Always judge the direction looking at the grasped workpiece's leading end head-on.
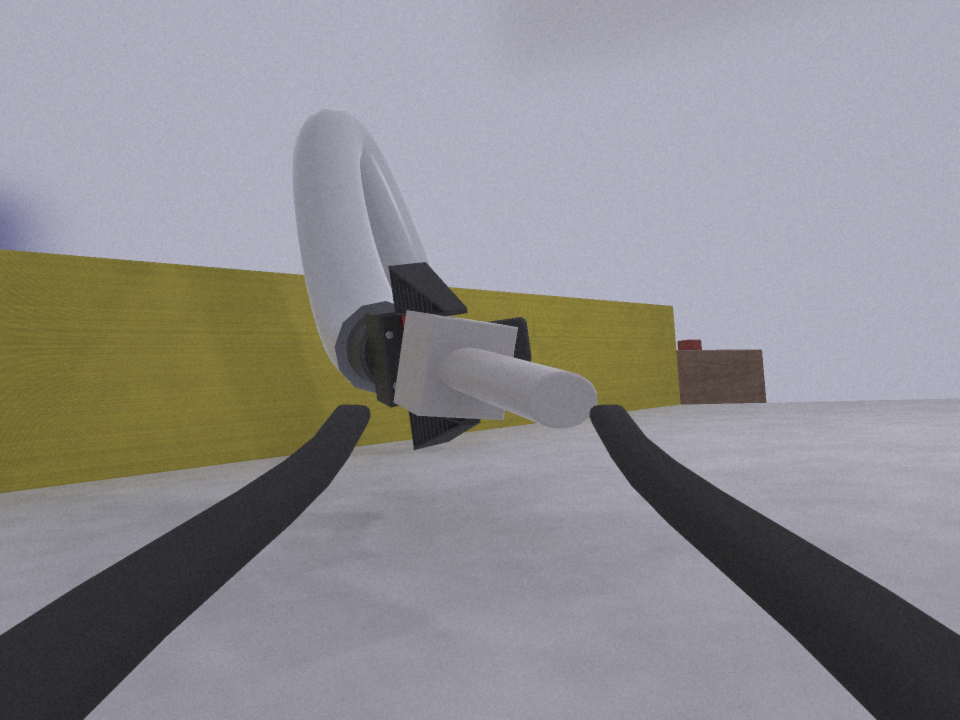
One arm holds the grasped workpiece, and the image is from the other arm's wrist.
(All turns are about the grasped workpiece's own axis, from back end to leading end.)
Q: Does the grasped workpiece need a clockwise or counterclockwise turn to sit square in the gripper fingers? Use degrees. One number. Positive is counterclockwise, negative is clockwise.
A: +15.5
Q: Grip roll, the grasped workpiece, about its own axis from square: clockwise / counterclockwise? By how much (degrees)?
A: clockwise, 15.5°
